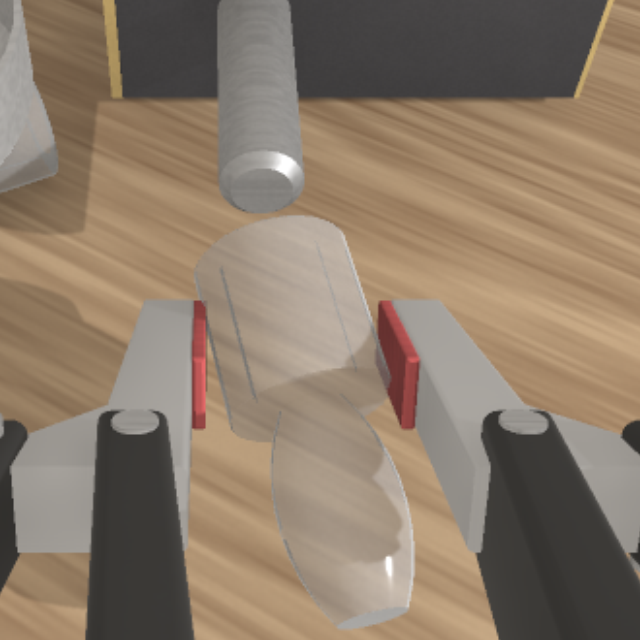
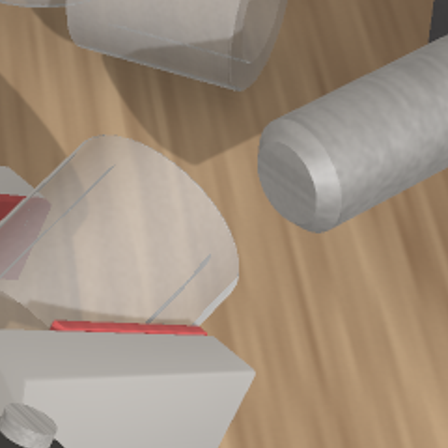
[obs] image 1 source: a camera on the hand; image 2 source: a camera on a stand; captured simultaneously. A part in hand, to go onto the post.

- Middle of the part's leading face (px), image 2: x=156, y=218
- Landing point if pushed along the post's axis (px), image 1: x=265, y=169
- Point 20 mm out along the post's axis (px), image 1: x=266, y=287
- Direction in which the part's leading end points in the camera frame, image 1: [-0.21, -0.86, 0.46]
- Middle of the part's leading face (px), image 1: x=269, y=260
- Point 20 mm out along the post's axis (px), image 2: x=145, y=255
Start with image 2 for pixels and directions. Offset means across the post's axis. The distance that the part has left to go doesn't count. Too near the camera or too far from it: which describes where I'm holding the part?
Too near the camera.
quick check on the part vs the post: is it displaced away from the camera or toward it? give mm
toward the camera, 4 mm
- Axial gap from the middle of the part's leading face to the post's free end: 19 mm
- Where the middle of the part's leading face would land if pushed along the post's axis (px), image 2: x=291, y=150
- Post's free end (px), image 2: x=286, y=182
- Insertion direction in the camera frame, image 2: [0.79, -0.43, 0.45]
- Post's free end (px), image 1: x=261, y=191
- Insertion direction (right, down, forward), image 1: [0.00, -0.79, 0.62]
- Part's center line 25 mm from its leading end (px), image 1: x=315, y=418
